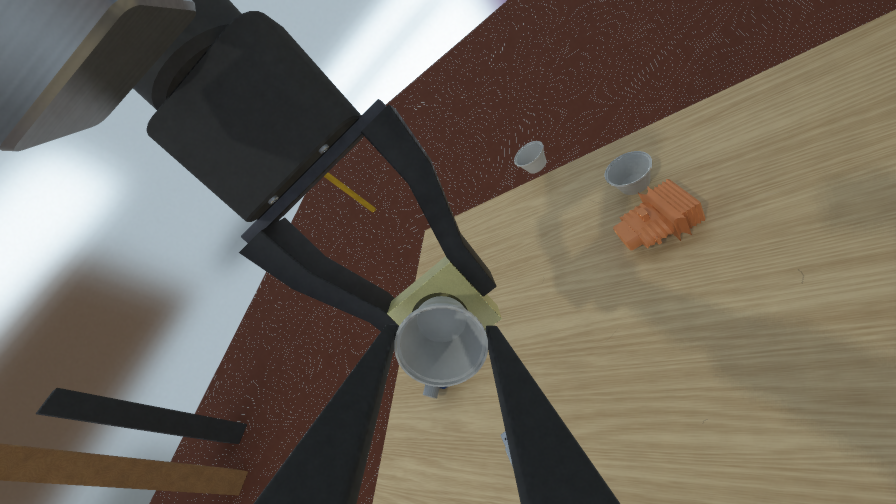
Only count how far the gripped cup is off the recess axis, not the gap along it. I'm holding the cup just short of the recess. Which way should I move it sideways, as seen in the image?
Left.
